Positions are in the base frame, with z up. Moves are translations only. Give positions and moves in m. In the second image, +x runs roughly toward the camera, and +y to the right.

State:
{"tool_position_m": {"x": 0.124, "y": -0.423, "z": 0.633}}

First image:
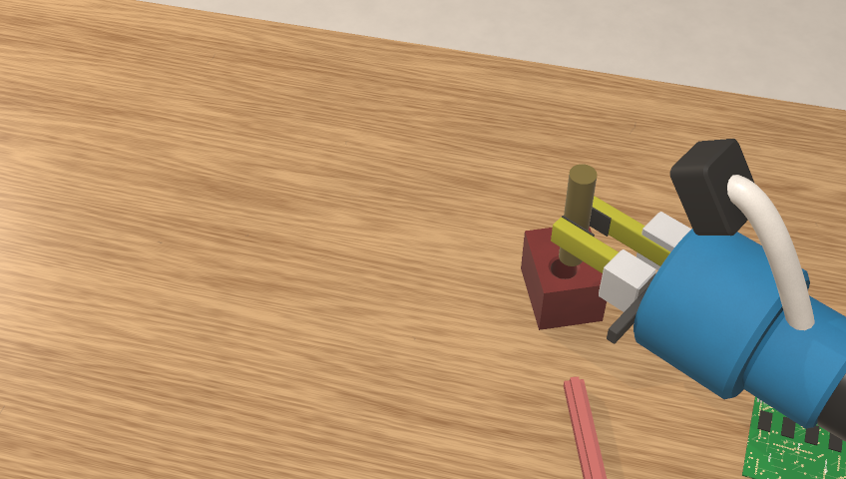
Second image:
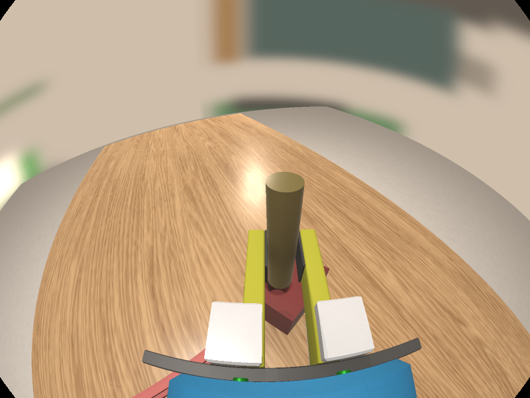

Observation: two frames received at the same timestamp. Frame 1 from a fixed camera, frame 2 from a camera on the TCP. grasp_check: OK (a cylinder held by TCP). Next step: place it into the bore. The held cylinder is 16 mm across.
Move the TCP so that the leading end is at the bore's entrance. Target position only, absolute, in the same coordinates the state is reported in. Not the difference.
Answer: {"x": 0.120, "y": -0.423, "z": 0.619}
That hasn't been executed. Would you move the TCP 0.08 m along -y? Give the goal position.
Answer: {"x": 0.124, "y": -0.503, "z": 0.633}
